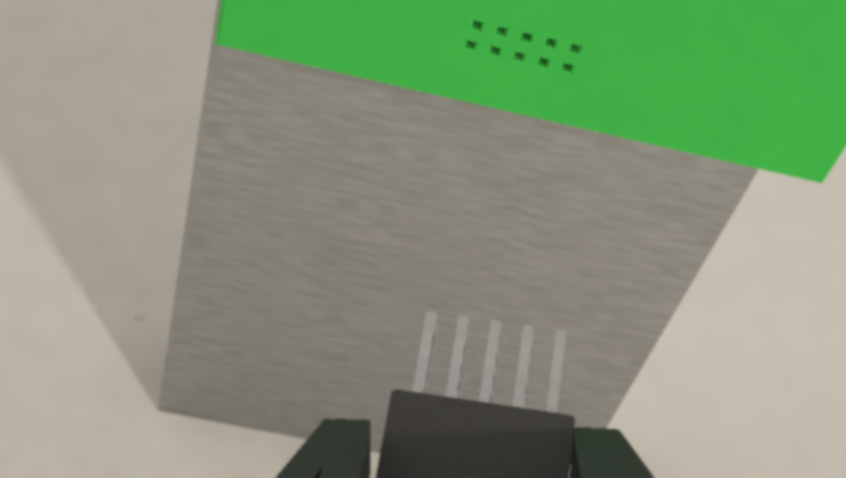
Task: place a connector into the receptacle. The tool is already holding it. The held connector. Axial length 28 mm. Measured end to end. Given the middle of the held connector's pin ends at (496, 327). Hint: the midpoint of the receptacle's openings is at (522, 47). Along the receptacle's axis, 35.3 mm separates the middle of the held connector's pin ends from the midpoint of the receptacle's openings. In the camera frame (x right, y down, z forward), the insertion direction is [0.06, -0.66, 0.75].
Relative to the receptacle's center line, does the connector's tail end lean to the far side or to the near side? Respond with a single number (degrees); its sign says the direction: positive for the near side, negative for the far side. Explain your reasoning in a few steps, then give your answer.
If it were straight, the connector would be seen about 51° from end-on
It's seen about 72° from end-on
Its tail end leans 72 - 51 = 21° to the far side, so its tip points to the near side
Answer: -21
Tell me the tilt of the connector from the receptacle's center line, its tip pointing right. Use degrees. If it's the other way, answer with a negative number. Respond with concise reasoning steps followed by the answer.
Tip at (496, 327)
10 mm back along its center line: (477, 454)
If it were straight, that would be at (491, 436)
The difference has a component of 14.3 px left
At about 13.59 px/mm, that's 14.3 / 13.59 = 1.1 mm
Its tail end leans asin(1.1 / 10) = 6° that way, so its tip points right
Answer: 6
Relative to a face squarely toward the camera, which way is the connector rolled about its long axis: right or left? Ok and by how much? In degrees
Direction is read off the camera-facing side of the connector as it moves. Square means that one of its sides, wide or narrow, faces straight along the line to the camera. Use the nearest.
3° left
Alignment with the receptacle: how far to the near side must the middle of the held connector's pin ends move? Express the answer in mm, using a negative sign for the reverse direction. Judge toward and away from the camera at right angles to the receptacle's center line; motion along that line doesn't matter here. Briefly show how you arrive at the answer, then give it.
Tip at (496, 327), receptacle at (522, 47)
Gap along the axis ≈ 35.3 mm
Pushed straight in, it lands at (507, 51)
Its miss has a component of 4.2 px to the far side
Scale that way ≈ 7.89 px/mm
Offset = 4.2 / 7.89 = 0.5 mm
Answer: 0.5
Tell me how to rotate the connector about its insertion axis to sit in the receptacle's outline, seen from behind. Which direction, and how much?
Clockwise, 14 degrees
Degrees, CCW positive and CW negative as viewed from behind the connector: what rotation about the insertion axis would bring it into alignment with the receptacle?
-14°
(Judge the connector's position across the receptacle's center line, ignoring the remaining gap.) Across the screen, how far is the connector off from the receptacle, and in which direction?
1.5 mm to the left
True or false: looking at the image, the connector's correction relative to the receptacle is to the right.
True
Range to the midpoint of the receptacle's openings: 12.1 cm
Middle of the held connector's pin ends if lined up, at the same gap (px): (515, 324)
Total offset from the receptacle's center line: 1.6 mm
